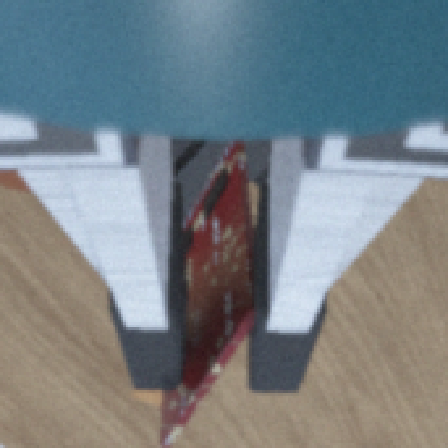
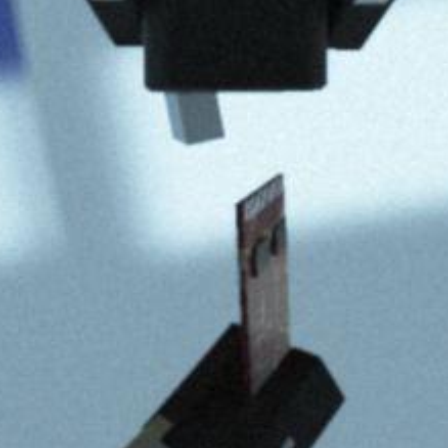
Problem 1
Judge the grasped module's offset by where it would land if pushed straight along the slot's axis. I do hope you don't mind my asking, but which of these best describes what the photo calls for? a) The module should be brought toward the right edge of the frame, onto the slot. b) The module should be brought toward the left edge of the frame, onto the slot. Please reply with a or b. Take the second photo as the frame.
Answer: b
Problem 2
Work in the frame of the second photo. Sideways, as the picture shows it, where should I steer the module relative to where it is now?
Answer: Further left
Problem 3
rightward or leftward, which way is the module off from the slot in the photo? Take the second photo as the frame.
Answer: rightward
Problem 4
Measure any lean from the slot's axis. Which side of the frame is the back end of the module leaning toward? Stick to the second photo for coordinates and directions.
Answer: Right
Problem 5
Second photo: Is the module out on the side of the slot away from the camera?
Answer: Yes
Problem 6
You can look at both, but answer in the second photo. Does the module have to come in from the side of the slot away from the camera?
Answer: Yes
